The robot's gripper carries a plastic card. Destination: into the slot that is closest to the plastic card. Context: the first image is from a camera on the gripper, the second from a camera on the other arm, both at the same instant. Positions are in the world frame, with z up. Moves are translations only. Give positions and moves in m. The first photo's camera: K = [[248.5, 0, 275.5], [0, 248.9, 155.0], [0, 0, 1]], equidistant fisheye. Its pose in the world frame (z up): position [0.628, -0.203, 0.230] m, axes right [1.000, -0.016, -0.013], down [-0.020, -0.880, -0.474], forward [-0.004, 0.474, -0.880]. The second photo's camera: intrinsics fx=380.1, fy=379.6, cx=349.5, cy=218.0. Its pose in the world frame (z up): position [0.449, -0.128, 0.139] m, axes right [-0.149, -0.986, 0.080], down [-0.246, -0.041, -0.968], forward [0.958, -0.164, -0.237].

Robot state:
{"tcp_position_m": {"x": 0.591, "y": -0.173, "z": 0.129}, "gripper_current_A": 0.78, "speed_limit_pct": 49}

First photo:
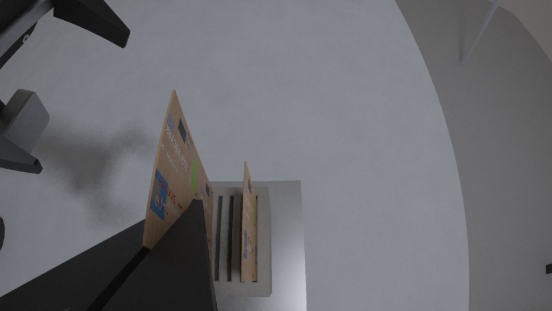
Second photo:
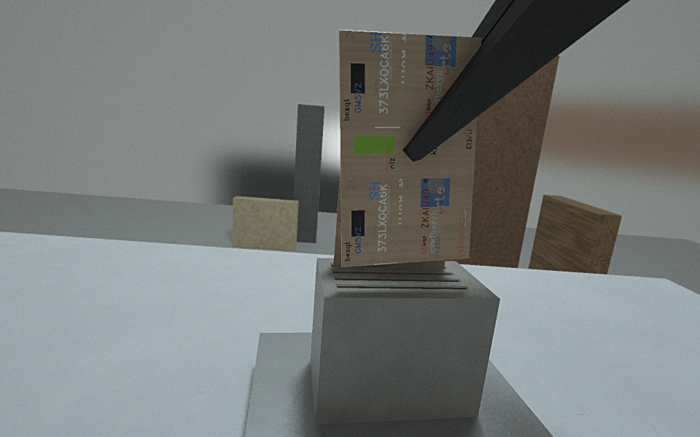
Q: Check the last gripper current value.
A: 0.78 A

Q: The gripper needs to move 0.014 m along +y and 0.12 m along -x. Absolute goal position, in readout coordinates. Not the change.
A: {"x": 0.471, "y": -0.159, "z": 0.129}

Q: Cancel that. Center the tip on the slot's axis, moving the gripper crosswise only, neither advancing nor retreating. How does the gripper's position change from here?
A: {"x": 0.001, "y": 0.000, "z": 0.000}
